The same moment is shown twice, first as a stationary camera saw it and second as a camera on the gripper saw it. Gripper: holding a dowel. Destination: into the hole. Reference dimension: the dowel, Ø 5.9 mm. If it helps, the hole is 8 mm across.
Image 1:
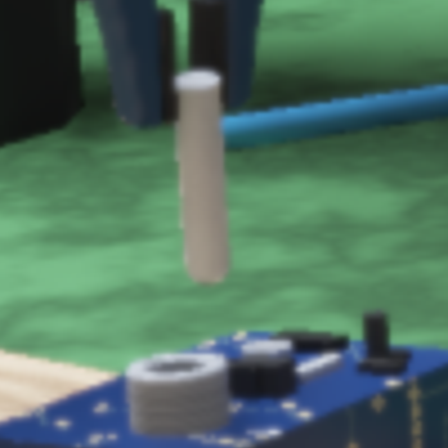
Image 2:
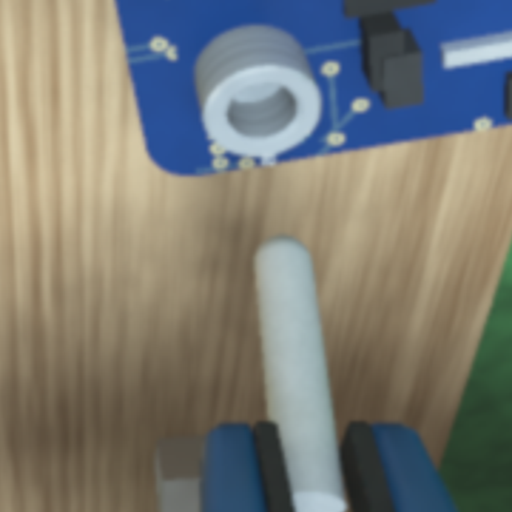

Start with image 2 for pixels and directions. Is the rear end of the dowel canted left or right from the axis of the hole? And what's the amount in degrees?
Left, 8°
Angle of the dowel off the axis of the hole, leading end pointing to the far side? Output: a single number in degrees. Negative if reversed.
-6
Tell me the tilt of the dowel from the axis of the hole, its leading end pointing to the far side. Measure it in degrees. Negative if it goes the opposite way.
-6
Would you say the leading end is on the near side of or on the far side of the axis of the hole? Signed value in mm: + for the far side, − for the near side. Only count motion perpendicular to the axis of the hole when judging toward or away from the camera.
+7
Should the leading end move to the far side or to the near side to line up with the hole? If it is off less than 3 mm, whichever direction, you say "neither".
Near side
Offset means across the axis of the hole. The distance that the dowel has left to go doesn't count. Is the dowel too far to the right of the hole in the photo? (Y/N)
N
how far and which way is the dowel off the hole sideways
2 mm left
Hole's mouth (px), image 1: (176, 364)
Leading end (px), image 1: (209, 282)
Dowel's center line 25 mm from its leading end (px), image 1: (197, 102)
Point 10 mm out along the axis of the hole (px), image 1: (170, 290)
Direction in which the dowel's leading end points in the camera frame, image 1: [0.03, 0.94, 0.33]
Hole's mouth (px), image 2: (263, 114)
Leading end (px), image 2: (280, 240)
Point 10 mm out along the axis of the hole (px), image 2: (281, 176)
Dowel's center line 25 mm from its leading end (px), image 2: (306, 471)
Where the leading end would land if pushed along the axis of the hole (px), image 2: (259, 164)
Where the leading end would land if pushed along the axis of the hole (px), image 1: (216, 371)
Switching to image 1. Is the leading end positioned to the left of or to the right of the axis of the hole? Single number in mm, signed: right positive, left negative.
+5
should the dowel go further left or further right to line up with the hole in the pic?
further left
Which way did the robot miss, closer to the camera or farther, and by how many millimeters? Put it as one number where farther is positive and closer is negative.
-6 mm
